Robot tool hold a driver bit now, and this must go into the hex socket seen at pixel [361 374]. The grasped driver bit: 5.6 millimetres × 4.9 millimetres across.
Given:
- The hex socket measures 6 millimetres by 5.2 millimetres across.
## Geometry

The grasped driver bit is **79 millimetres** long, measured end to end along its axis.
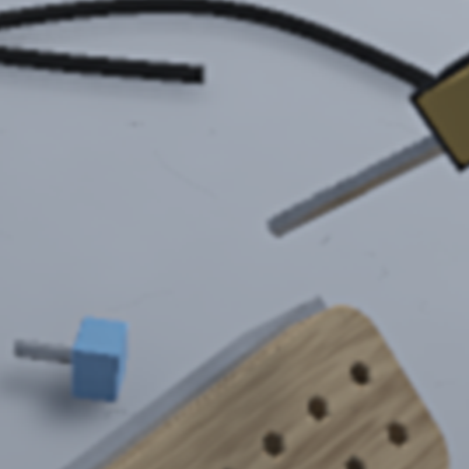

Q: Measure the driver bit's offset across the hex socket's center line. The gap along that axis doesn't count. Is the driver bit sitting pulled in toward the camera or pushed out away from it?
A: Pulled in toward the camera, 5.4 mm.

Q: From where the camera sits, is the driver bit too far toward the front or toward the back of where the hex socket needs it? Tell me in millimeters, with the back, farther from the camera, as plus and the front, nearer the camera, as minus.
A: -5.4 mm

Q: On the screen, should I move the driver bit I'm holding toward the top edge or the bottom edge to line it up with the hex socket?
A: bottom

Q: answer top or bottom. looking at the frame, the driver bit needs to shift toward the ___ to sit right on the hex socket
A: bottom
